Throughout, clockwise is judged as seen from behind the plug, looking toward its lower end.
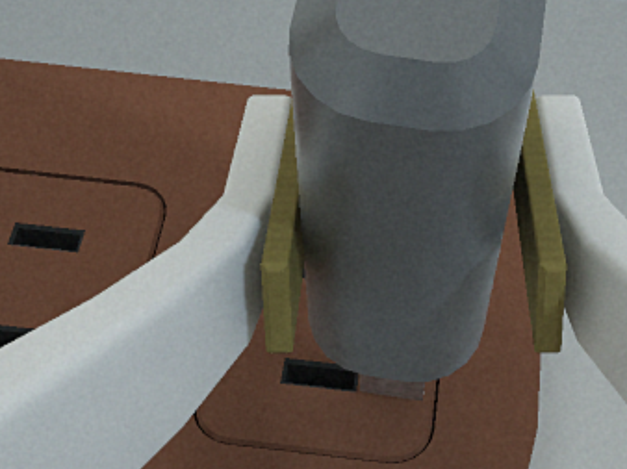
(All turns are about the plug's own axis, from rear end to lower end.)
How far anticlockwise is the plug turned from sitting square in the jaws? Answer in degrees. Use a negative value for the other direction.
-8
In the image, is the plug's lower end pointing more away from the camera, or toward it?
away
